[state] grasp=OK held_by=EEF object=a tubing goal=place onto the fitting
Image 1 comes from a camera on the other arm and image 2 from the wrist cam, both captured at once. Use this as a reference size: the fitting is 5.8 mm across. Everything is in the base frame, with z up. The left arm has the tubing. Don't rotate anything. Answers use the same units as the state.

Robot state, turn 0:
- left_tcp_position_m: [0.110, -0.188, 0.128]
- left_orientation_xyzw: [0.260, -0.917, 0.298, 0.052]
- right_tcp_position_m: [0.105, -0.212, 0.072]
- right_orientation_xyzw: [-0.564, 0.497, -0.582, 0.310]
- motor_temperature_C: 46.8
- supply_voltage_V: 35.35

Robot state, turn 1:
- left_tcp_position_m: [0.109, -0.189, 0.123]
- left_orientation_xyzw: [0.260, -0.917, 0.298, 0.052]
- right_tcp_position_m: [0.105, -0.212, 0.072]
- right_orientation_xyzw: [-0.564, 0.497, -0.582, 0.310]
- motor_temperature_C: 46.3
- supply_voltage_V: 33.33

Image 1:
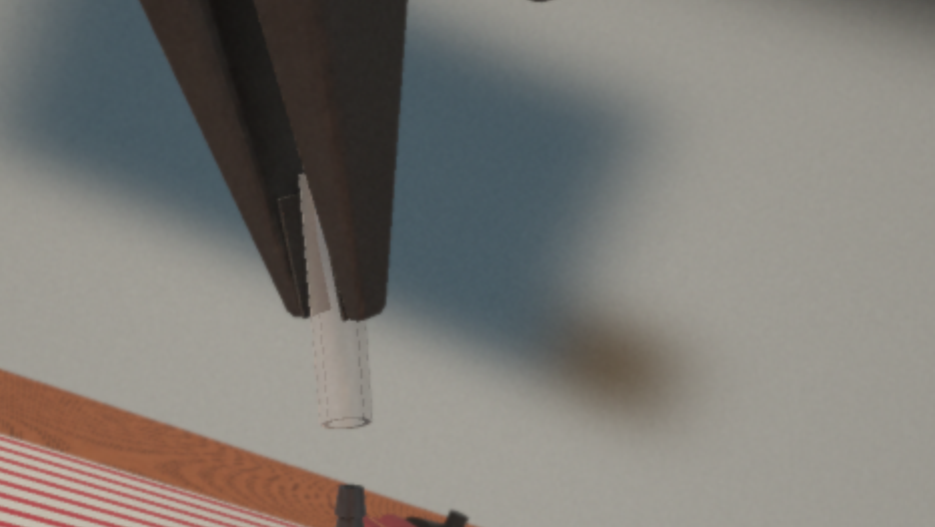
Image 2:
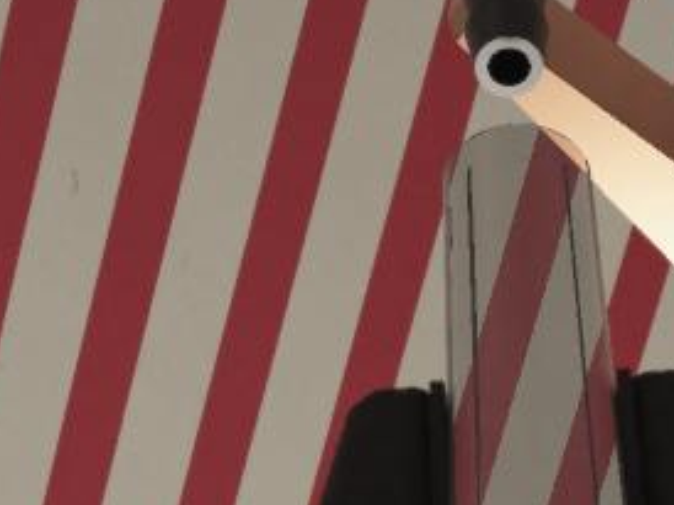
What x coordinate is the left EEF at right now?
0.109

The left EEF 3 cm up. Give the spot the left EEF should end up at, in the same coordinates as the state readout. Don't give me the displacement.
[0.109, -0.189, 0.153]
